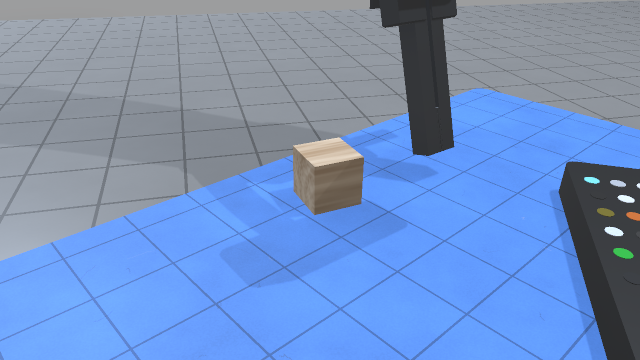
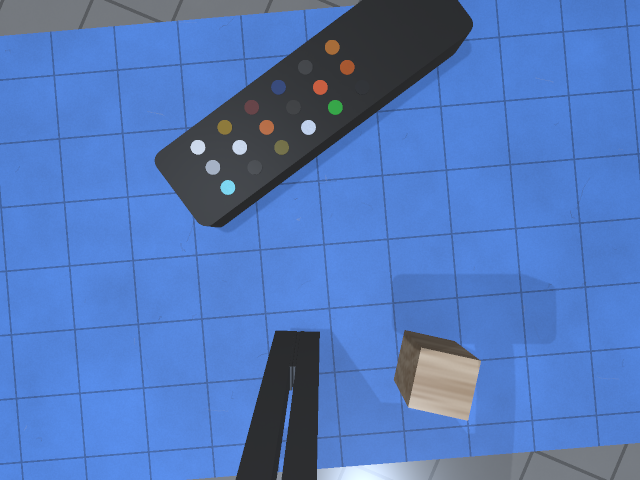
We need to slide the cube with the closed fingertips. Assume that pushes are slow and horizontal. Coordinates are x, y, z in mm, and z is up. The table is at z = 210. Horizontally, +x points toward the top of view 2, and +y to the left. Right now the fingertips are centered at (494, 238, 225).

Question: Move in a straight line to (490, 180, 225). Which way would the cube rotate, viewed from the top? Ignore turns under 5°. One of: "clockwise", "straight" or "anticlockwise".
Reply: clockwise
